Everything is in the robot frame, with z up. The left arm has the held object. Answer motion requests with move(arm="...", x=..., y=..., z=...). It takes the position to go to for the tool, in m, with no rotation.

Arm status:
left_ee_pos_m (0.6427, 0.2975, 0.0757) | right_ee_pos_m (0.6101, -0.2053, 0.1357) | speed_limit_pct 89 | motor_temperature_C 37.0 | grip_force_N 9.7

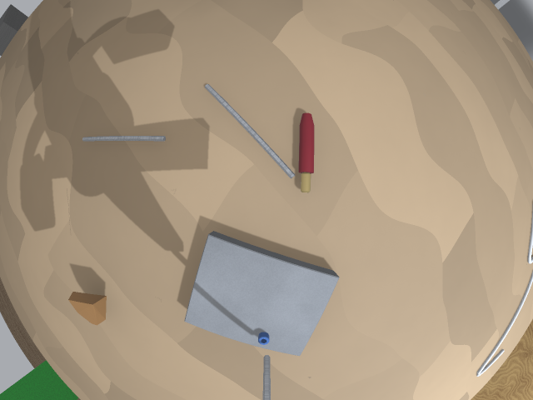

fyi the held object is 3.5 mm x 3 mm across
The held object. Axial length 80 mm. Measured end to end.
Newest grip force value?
9.7 N

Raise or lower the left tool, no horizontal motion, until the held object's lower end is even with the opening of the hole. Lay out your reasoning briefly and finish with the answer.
Now at (0.6427, 0.2975, 0.0757)
Move by (0.0000, 0.0000, -0.0080)
x: 0.6427 + 0.0000 = 0.6427
y: 0.2975 + 0.0000 = 0.2975
z: 0.0757 - 0.0080 = 0.0677
Answer: move(arm="left", x=0.6427, y=0.2975, z=0.0677)

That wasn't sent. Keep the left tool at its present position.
move(arm="left", x=0.6427, y=0.2975, z=0.0757)
